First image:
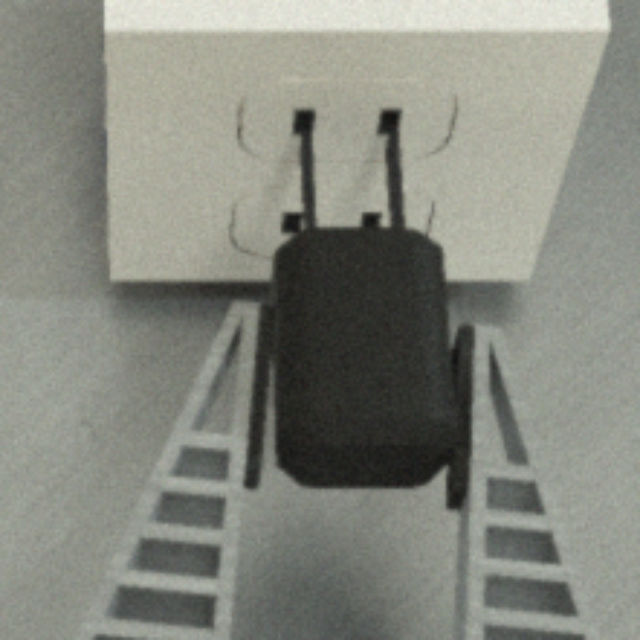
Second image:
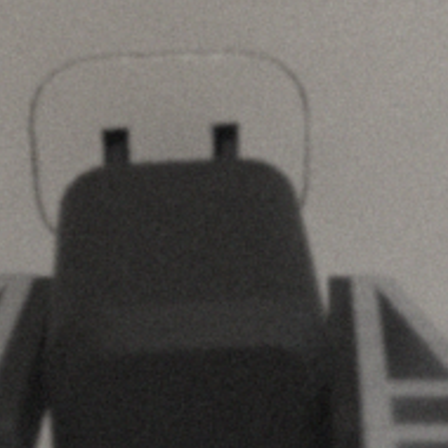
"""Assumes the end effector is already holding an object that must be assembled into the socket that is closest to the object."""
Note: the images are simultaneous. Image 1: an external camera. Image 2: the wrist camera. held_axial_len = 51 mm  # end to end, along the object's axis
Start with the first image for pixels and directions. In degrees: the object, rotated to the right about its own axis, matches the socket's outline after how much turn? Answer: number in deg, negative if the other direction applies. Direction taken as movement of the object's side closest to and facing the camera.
0
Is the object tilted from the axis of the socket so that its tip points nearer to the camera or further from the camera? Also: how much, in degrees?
0°
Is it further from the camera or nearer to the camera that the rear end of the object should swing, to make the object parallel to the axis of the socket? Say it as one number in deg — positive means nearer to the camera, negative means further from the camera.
0
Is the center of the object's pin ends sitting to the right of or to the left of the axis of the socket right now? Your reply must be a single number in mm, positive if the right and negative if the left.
0.2
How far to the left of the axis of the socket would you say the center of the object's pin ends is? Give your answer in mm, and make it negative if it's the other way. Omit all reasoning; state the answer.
-0.2
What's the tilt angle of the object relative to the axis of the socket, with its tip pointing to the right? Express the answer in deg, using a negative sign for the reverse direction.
0
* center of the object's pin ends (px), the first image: [348, 139]
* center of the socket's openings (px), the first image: [346, 121]
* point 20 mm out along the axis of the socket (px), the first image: [353, 243]
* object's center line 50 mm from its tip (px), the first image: [366, 461]
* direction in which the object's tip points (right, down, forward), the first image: [0.00, -0.85, 0.52]
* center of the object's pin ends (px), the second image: [173, 166]
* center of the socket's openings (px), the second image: [171, 156]
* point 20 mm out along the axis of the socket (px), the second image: [177, 238]
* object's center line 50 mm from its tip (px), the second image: [193, 426]
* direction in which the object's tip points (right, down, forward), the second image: [-0.11, -0.44, 0.89]
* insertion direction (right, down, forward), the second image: [-0.11, -0.43, 0.89]
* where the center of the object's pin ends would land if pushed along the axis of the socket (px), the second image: [173, 155]
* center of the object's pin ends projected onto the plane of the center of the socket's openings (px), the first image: [348, 121]
